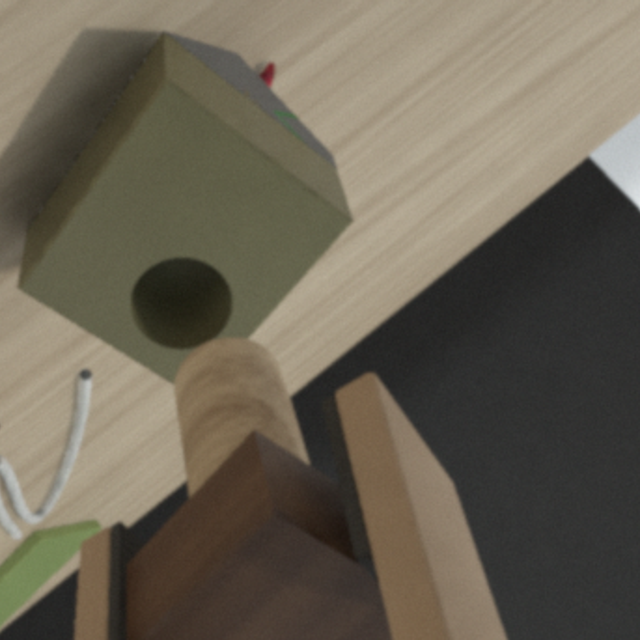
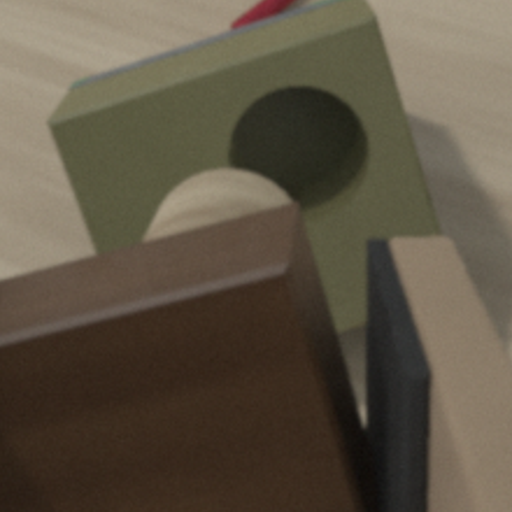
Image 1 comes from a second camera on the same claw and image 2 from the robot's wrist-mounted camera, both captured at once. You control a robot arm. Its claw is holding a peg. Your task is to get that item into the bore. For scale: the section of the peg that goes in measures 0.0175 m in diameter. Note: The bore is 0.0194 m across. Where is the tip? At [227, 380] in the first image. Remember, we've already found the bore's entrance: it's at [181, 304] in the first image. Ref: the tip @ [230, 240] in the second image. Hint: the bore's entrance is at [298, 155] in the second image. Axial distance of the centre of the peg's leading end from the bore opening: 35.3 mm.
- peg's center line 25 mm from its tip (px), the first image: [247, 470]
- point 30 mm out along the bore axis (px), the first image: [186, 394]
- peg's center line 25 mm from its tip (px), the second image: [207, 318]
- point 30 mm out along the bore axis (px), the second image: [307, 215]
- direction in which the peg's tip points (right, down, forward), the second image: [0.10, -0.27, 0.96]
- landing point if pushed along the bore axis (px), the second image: [234, 165]
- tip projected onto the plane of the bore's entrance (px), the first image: [215, 274]
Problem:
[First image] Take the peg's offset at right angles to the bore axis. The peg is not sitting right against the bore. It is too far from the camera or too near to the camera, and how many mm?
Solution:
Too near to the camera, by 5.7 mm.
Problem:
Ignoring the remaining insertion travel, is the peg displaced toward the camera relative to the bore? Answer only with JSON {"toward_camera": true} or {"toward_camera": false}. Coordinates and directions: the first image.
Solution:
{"toward_camera": true}
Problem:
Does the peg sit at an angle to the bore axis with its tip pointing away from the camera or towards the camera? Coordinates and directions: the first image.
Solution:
away
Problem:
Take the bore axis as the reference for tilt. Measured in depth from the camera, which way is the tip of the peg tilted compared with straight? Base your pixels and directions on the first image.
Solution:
Away from the camera
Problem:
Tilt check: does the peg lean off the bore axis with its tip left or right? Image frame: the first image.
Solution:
left
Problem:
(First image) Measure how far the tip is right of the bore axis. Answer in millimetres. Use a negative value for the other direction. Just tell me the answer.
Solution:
6.9
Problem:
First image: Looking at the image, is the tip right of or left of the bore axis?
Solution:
right
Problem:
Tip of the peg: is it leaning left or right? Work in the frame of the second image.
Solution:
Right.
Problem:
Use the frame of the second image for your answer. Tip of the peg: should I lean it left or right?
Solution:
Left.
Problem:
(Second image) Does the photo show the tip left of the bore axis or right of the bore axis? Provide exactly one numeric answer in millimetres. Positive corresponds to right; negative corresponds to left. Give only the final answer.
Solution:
-8.8
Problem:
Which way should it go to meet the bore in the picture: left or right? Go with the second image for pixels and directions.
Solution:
Right
